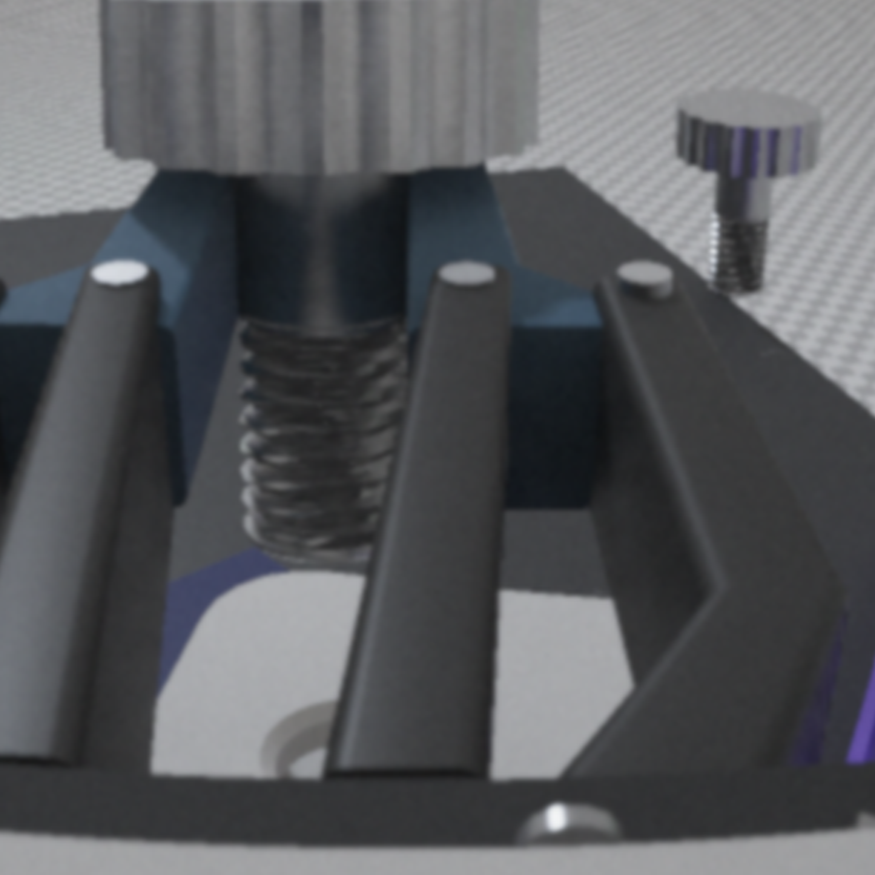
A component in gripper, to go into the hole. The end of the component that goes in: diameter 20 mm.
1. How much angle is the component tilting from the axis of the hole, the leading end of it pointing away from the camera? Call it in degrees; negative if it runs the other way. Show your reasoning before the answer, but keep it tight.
If it were straight, the component would be seen about 58° from end-on
It's seen about 67° from end-on
Its tail end leans 67 - 58 = 9° away from the camera, so its leading end points toward the camera
So: -9

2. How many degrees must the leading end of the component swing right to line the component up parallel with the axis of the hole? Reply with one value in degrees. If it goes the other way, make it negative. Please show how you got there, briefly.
Leading end at (328, 531)
50 mm back along its center line: (320, 109)
If it were straight, that would be at (317, 123)
The difference has a component of 3.2 px right
At about 9.3 px/mm, that's 3.2 / 9.3 = 0.3 mm
Its tail end leans asin(0.3 / 50) = 0° that way
So: 0

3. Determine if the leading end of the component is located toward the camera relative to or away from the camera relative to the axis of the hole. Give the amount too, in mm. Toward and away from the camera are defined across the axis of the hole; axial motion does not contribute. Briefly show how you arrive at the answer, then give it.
Leading end at (328, 531), hole at (350, 754)
Gap along the axis ≈ 37.1 mm
Pushed straight in, it lands at (336, 765)
Its miss has a component of 10.6 px toward the camera
Scale that way ≈ 4.88 px/mm
Offset = 10.6 / 4.88 = 2.2 mm
So: 2.2 mm toward
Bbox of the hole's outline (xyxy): [275, 707, 427, 805]
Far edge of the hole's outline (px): (348, 707)
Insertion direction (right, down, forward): [0.00, 0.94, 0.34]
